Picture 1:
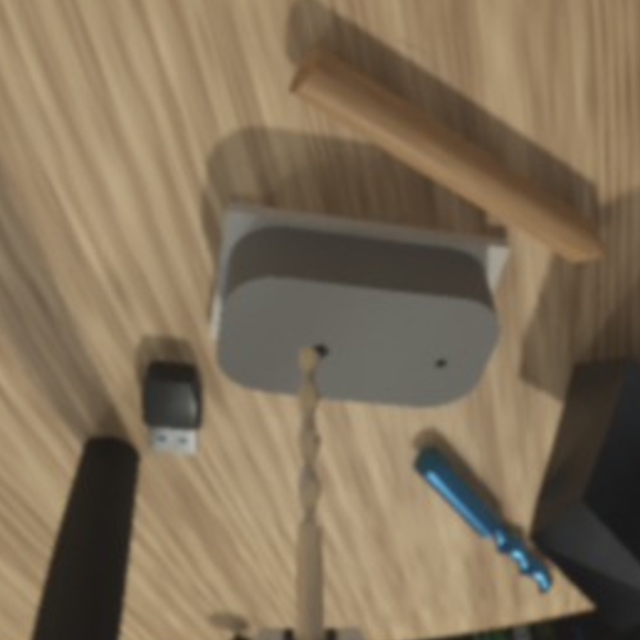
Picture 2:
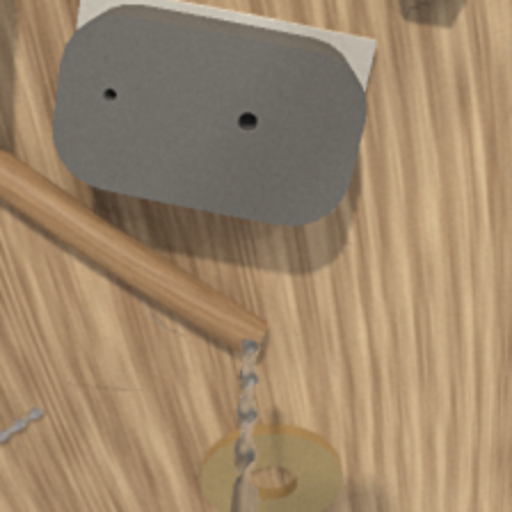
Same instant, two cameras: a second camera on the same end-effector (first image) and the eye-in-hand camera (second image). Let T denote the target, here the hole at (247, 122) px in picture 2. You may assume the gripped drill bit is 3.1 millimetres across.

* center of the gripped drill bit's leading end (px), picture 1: (309, 351)
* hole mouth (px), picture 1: (320, 351)
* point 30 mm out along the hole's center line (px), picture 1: (322, 477)
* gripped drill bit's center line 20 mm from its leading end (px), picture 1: (309, 460)
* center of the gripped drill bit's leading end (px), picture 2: (251, 343)
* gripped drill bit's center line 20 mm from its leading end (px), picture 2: (247, 430)
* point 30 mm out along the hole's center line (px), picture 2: (243, 188)
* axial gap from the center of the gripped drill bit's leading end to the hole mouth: 26 mm
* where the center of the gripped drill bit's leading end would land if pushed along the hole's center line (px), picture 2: (254, 263)
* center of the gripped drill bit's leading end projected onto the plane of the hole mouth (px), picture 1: (309, 242)
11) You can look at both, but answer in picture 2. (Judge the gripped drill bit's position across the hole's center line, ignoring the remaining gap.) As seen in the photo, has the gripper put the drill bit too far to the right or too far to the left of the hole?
It has put it too far to the right.
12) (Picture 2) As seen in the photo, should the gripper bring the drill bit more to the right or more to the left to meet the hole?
It should bring it more to the left.
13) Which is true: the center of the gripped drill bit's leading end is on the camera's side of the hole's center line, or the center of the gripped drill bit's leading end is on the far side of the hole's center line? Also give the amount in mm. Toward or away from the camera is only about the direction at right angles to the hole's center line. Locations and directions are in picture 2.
far side, 28 mm
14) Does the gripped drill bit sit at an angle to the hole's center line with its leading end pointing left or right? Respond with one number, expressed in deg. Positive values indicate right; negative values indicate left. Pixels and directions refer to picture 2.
0.0
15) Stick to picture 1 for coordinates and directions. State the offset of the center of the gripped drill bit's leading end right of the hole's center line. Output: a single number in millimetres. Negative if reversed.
-2
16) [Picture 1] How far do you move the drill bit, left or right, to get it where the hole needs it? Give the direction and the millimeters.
2 mm right
